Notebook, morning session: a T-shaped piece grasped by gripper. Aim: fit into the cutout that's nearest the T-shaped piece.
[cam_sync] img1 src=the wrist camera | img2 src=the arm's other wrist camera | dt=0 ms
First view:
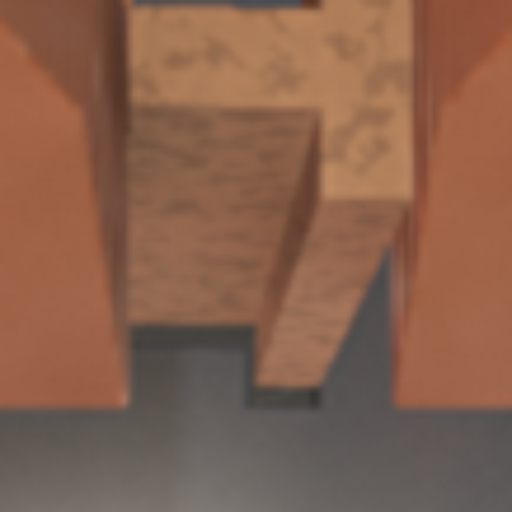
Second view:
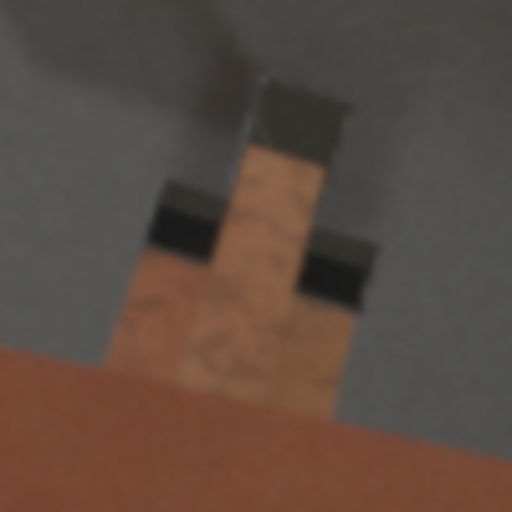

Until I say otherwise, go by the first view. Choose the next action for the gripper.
It's lined up and straight, so guide it straight in.
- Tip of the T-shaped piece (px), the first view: (220, 289)
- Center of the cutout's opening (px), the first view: (219, 309)
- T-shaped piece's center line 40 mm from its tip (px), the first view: (269, 65)
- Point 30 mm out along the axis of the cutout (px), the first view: (250, 172)
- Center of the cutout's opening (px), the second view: (277, 186)
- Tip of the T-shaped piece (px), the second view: (259, 249)
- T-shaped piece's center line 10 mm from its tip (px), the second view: (219, 387)
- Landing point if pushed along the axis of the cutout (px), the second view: (278, 183)
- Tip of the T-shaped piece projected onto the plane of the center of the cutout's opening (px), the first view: (216, 309)
